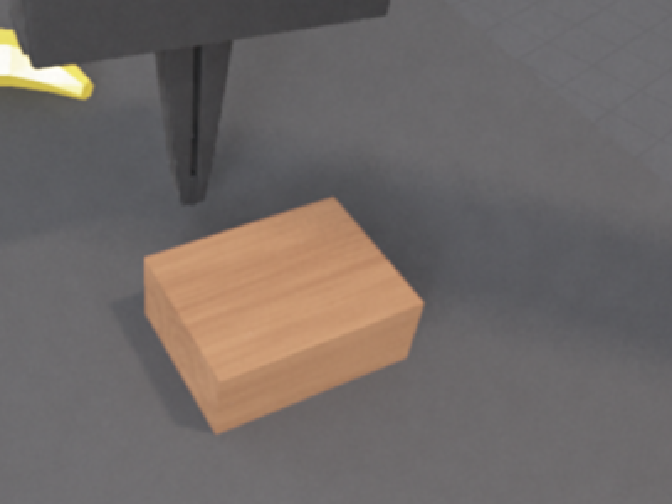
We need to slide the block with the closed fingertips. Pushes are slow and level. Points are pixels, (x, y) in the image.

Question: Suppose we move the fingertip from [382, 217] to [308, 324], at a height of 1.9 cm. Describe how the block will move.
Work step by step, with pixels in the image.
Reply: In the image, it goes mostly down.
The center of mass is at [278, 308]. Projected to the push's height, it's at [278, 303].
The push's line passes right of the center of mass.
Pushing down, right of the center of mass, turns it clockwise.
Answer: It slides, and turns clockwise by about 15° (seen from above).
